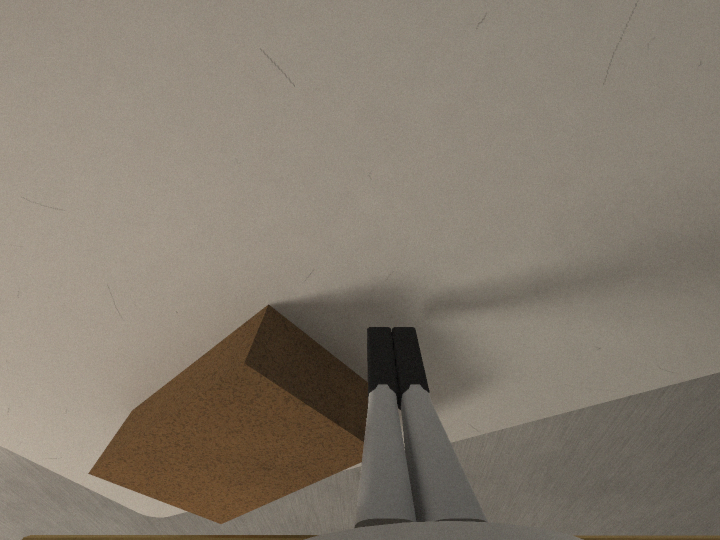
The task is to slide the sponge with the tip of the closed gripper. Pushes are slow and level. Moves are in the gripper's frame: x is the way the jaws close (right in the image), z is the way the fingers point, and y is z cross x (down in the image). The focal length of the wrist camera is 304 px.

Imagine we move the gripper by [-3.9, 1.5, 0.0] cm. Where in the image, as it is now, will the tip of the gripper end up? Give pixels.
[277, 368]

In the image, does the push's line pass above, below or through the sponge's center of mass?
Above it

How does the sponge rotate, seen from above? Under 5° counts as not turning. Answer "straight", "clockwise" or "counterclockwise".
counterclockwise
